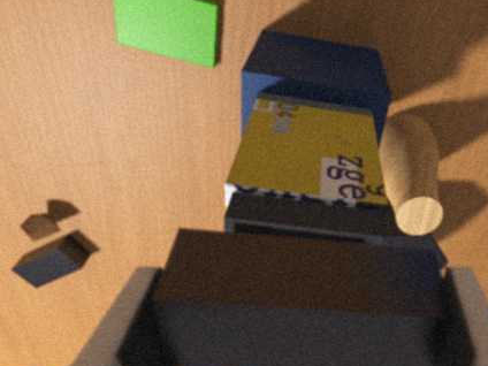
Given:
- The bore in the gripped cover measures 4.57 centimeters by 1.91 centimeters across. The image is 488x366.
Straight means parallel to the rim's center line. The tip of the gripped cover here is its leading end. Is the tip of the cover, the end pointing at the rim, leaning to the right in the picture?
No

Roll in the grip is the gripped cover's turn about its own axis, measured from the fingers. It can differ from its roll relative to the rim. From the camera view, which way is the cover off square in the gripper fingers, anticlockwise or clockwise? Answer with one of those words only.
clockwise

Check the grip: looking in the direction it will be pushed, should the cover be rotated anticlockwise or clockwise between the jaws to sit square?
It should be rotated anticlockwise between the jaws.

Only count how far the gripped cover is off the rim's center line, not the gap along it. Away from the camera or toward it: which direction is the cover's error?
Toward the camera.

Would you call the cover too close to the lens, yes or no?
Yes

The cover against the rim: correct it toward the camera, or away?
away

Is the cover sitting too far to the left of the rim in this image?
No

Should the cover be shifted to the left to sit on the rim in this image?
Yes

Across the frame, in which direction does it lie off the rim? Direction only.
right
